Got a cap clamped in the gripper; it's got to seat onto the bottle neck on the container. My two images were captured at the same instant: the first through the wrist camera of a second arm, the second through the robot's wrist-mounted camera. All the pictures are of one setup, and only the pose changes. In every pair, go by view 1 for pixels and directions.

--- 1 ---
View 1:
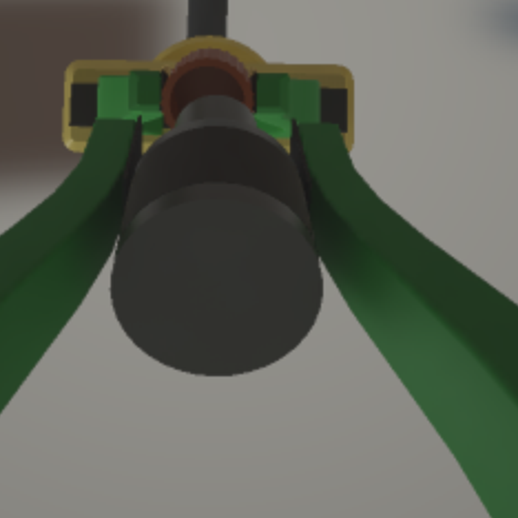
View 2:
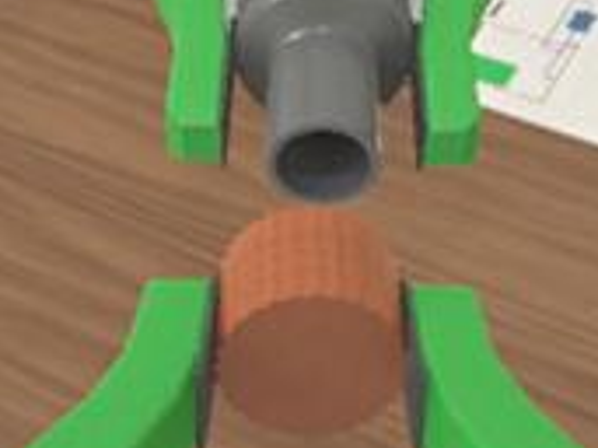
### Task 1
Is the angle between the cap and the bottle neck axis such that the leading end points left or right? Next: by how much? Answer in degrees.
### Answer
2 degrees left
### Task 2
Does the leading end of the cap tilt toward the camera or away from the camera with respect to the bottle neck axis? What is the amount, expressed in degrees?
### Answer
11 degrees toward
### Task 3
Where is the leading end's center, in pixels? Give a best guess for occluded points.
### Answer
(207, 103)
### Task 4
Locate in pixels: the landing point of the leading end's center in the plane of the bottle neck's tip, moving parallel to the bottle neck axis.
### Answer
(206, 151)

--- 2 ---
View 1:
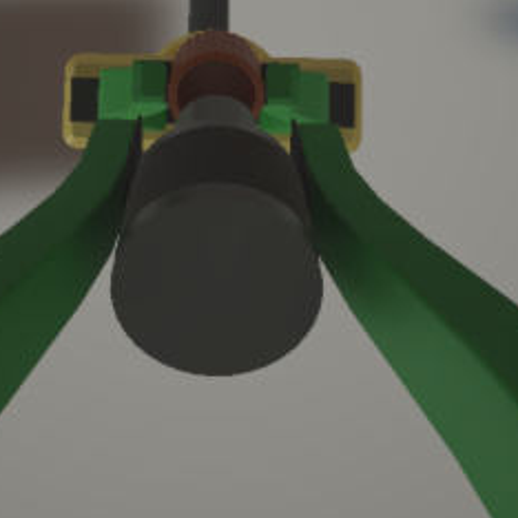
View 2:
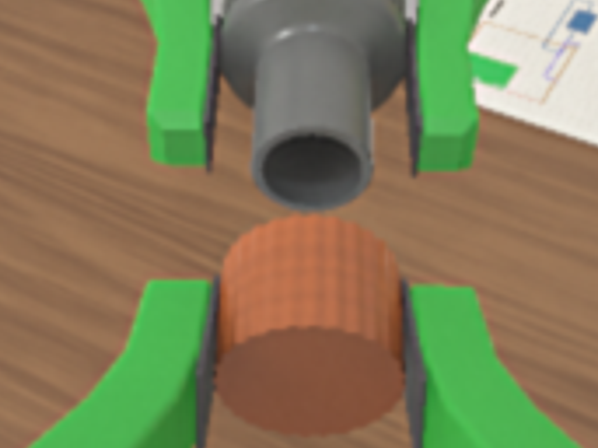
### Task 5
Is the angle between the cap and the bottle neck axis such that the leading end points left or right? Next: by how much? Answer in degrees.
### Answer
0 degrees
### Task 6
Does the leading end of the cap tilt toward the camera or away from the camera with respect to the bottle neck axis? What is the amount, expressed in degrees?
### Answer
0 degrees
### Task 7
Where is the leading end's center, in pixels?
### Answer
(216, 97)
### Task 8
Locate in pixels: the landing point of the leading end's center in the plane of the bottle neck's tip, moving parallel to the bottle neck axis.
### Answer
(216, 132)

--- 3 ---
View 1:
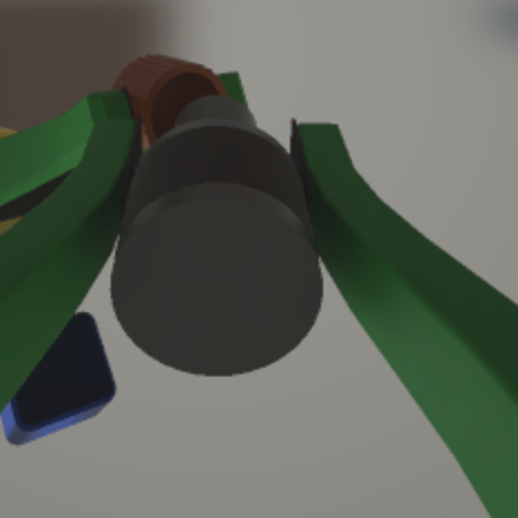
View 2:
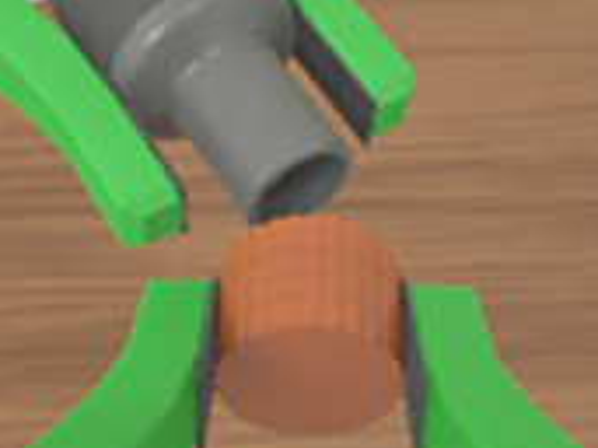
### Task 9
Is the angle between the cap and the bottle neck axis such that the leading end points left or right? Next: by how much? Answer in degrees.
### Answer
33 degrees right
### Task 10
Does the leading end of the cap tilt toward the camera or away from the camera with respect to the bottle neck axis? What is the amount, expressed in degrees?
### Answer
13 degrees toward
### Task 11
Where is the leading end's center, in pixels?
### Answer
(187, 112)
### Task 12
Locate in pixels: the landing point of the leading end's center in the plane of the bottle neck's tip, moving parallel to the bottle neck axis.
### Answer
(184, 137)
